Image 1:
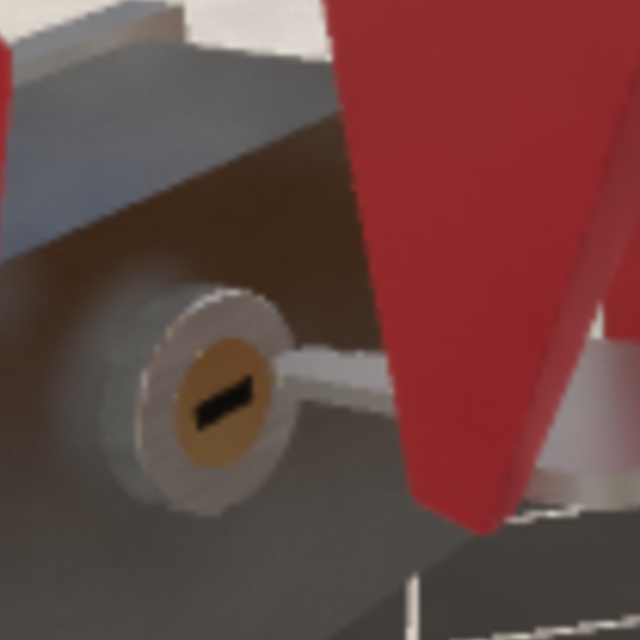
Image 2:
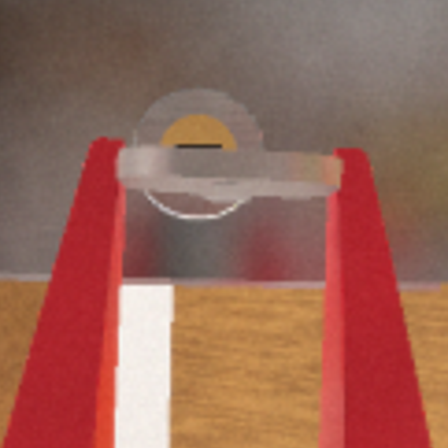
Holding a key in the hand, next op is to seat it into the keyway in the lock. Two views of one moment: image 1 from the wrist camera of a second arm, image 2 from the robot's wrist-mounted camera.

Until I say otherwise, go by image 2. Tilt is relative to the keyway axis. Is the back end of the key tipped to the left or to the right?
left
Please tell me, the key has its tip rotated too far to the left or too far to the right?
Too far to the right.
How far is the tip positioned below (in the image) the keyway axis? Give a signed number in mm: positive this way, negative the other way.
8.4
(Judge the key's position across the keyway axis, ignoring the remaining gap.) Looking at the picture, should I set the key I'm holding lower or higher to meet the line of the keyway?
higher
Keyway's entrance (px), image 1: [223, 403]
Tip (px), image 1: [282, 365]
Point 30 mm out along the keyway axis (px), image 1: [447, 453]
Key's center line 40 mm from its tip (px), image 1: [621, 423]
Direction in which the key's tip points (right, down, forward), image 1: [-0.88, -0.08, 0.47]
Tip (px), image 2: [224, 194]
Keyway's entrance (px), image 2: [198, 152]
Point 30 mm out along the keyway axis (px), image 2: [205, 130]
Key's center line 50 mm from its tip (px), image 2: [230, 164]
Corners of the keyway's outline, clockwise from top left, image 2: [174, 143], [221, 145], [221, 161], [174, 160]
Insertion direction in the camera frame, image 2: [-0.05, 0.10, 0.99]
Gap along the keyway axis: 13.6 mm
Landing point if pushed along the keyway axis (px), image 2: [219, 200]
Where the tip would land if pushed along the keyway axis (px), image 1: [183, 344]
